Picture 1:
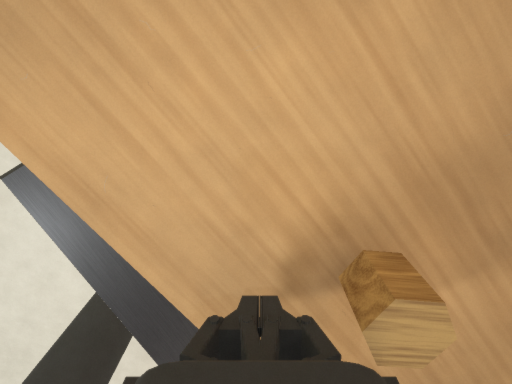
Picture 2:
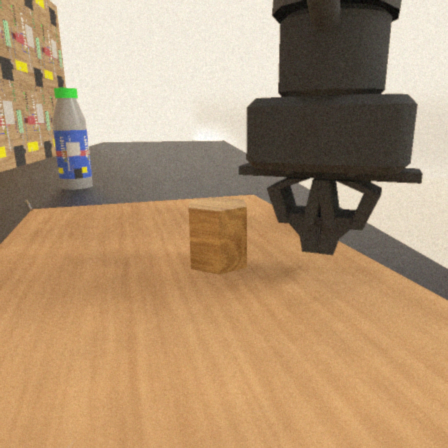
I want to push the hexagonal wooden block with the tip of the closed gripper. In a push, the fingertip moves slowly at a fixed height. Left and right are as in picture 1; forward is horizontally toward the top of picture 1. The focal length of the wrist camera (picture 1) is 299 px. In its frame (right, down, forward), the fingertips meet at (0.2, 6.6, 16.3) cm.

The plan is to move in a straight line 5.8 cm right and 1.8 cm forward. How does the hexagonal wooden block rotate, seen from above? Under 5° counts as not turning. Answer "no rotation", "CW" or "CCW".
CW
